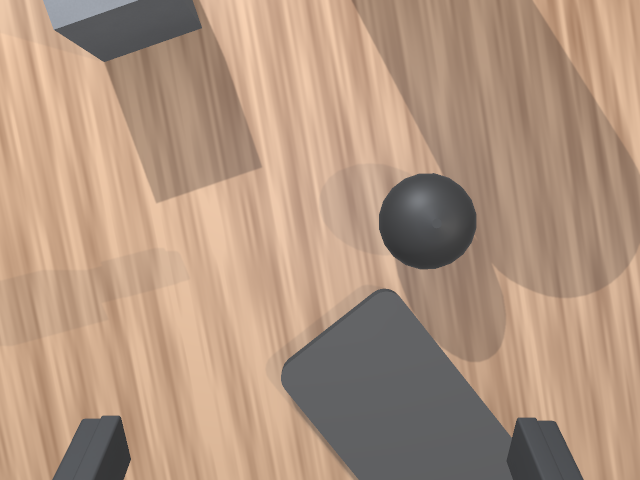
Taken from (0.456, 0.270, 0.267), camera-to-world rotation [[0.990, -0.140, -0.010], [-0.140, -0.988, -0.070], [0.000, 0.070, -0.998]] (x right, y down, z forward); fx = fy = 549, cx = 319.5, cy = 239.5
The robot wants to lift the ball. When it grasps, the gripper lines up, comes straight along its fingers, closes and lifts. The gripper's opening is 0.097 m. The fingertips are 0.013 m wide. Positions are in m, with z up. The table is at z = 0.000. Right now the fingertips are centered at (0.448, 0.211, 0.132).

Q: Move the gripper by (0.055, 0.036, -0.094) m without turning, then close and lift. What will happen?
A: It slips out of the fingers as they lift.

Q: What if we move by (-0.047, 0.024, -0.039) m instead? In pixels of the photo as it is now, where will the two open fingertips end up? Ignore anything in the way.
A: (11, 333) and (313, 335)

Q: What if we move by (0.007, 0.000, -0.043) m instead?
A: (193, 378) and (487, 380)
